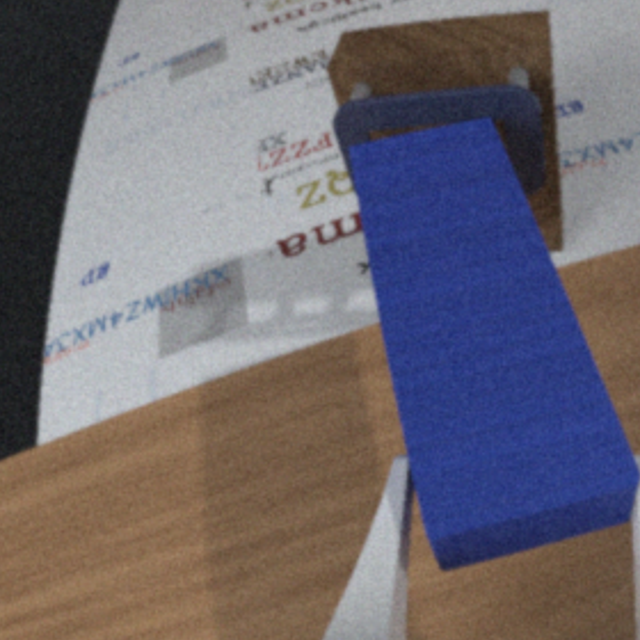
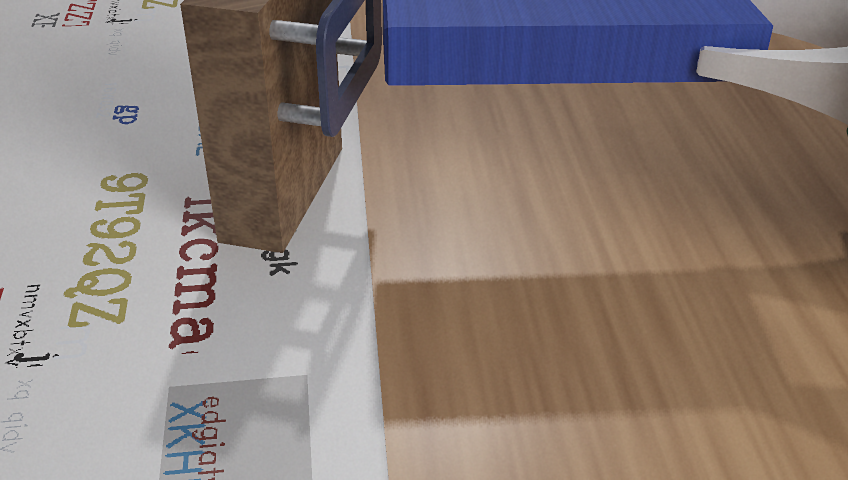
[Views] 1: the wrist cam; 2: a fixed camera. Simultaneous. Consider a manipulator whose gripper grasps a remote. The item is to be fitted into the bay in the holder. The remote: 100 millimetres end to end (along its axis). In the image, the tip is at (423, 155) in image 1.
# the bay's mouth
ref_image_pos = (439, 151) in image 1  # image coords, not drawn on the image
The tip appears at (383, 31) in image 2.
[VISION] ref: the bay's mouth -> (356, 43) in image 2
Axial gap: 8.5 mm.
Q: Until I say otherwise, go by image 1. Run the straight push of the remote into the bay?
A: Not yet. Tilt the remote's back end 16 degrees left and 5 degrees to the far side, pivoting on its tip. Roll it 4 degrees counterclockwise, as seen from its back end. Shift the remote 3.8 mm right and 4.7 mm to the far side. Then guide it straight in.
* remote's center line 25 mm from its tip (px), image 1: (442, 220)
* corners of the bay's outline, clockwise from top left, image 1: (365, 131), (504, 119), (511, 171), (380, 182)
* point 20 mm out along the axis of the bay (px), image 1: (430, 202)
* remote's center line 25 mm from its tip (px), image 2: (475, 30)
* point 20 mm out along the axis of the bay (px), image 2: (426, 51)
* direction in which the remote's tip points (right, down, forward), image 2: [-1.00, 0.02, -0.05]
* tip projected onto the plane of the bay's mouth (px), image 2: (353, 27)
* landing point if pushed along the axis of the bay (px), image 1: (427, 134)
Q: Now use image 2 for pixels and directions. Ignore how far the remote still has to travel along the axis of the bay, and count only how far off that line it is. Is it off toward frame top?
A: Yes
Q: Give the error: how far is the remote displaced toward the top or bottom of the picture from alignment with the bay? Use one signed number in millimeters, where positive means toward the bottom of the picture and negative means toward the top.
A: -4.0 mm
